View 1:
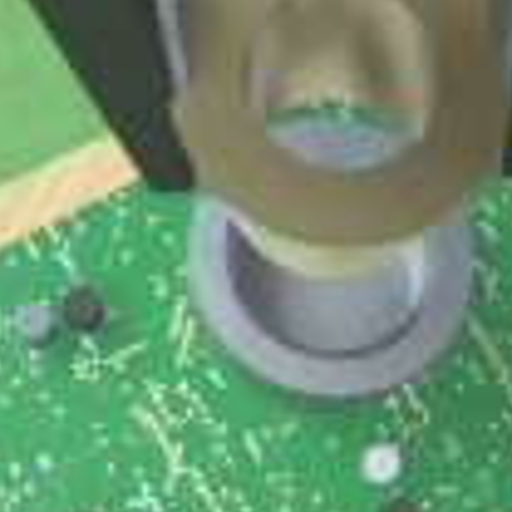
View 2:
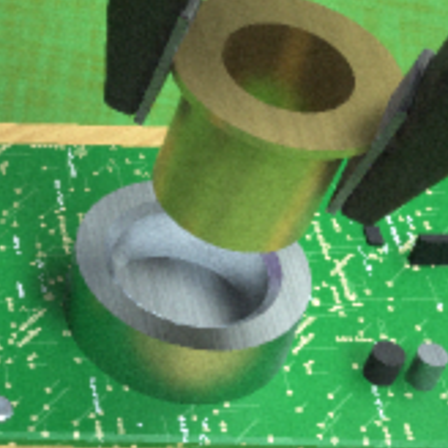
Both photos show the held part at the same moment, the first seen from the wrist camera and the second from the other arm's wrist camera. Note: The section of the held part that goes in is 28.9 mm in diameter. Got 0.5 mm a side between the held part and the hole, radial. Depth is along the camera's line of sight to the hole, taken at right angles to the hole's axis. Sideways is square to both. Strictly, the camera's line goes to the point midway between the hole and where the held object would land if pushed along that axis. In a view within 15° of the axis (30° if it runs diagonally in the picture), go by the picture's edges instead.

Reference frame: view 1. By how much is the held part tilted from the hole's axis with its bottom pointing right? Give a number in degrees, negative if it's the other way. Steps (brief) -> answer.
Bottom at x=330, y=175
30 mm back along its center line: x=342, y=77
If it were straight, that would be at x=362, y=78
The difference has a component of 19.1 px left
At about 9.0 px/mm, that's 19.1 / 9.0 = 2.1 mm
Its back end leans asin(2.1 / 30) = 4° that way, so its bottom points right
Final answer: 4

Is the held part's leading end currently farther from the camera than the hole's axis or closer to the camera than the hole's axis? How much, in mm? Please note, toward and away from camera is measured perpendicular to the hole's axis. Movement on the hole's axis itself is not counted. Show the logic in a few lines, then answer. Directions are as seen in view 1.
View 1: bottom at x=330, y=175, hole at x=334, y=254
View 2: bottom at x=231, y=192, hole at x=192, y=260
Let g be the gap along the axis, d the offset away from view 1's camera, and s the offset to the right in view 1
s ≈ -4.4 mm
In view 1 it looks 9.6 mm out along the axis: 0.32 g + 0.95 d + 0.03 s = 9.6
In view 2 it looks 13.9 mm out along the axis: 0.71 g - 0.63 d + 0.33 s = 13.9
Solving: g = 23.6 mm, d = 2.3 mm
Final answer: farther, 2.3 mm
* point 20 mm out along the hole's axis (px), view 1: x=352, y=211
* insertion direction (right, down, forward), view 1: [-0.17, 0.14, 0.97]
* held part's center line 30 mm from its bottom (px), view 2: x=286, y=70
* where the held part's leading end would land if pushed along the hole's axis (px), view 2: x=203, y=279
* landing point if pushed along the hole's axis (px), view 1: x=312, y=231

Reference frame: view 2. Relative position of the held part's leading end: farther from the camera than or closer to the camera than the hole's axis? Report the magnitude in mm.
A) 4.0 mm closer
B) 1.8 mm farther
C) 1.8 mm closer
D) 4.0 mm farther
A
